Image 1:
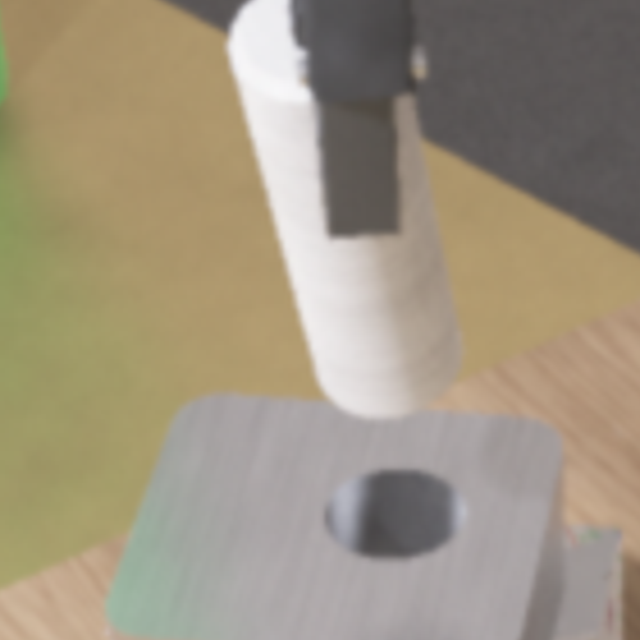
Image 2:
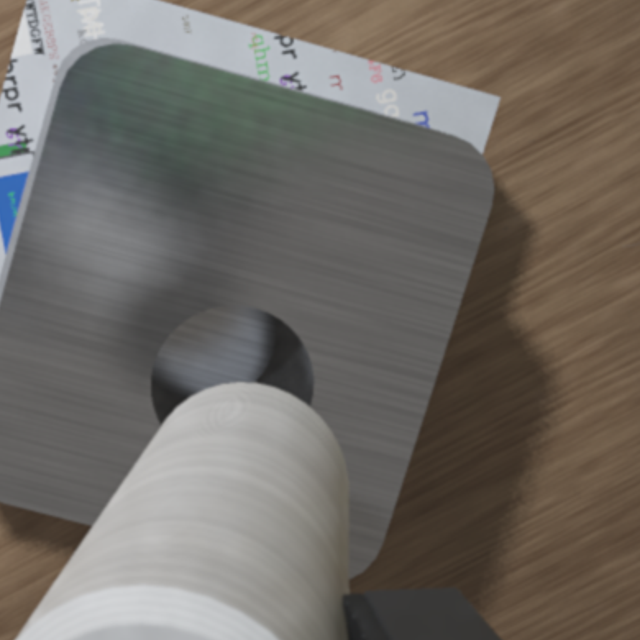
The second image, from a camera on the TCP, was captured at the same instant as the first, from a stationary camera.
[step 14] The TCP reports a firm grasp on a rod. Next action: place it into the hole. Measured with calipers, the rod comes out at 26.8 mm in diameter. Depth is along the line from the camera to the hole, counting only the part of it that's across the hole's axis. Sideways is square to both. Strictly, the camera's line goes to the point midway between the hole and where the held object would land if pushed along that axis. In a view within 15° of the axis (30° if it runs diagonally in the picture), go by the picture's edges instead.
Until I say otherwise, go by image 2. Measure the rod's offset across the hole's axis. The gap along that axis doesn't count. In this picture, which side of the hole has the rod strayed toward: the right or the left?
It has strayed toward the left.
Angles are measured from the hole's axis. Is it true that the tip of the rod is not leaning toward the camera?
Yes
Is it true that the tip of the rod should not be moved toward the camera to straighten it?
No
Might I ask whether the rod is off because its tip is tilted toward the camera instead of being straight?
No
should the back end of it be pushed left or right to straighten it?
right
